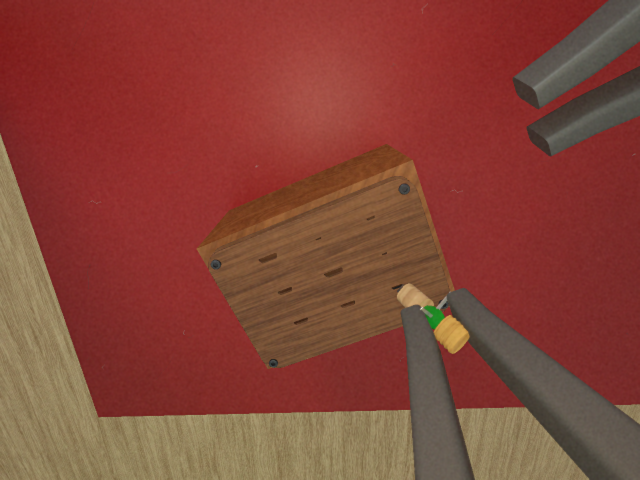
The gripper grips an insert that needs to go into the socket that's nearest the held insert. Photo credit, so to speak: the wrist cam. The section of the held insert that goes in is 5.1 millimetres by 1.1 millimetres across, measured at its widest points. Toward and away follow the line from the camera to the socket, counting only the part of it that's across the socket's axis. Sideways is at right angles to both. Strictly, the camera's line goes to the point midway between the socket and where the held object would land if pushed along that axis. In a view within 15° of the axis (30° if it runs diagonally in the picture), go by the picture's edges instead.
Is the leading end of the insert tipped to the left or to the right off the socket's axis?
Left

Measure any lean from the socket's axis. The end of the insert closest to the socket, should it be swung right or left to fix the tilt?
It should be swung right.
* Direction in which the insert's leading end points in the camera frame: [-0.22, -0.26, 0.94]
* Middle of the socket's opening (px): [397, 286]
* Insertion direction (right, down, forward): [0.00, -0.36, 0.93]

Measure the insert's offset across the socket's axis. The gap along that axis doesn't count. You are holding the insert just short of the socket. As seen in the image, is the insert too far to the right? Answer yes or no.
Yes

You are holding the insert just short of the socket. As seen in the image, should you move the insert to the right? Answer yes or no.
No
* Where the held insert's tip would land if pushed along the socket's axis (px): [399, 286]
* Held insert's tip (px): [400, 288]
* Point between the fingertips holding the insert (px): [437, 312]

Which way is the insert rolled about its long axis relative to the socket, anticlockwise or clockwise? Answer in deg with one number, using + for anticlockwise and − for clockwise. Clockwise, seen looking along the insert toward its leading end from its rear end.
27

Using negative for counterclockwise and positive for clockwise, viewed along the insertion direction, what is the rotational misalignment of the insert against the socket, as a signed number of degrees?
-27°
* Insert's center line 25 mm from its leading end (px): [424, 310]
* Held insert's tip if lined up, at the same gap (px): [397, 288]
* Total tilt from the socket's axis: 14 deg
